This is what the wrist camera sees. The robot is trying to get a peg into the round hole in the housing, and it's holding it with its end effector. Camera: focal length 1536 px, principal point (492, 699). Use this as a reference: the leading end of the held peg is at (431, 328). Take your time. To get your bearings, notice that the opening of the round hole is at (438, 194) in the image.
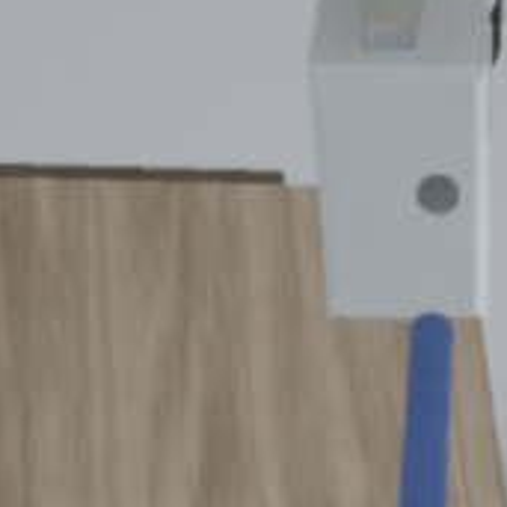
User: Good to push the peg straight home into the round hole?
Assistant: Yes. It's lined up and straight, so guide it straight in.

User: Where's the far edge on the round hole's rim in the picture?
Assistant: (437, 214)

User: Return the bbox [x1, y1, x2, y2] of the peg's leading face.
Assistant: [410, 310, 453, 346]

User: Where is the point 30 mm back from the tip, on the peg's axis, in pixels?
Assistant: (423, 492)

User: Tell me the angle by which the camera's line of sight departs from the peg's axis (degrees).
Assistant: 35 deg

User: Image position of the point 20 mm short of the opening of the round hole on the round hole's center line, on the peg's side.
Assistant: (433, 279)

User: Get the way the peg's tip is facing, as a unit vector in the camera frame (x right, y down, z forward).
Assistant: [0.01, -0.75, 0.66]

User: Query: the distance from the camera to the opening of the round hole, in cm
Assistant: 21.6 cm

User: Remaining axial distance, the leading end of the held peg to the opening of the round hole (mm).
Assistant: 30 mm

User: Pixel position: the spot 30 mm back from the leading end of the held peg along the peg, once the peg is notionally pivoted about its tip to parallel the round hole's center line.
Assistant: (423, 491)

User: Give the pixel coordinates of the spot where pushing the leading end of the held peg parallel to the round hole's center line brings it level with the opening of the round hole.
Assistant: (438, 197)

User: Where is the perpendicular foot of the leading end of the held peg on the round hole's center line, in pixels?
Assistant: (431, 325)
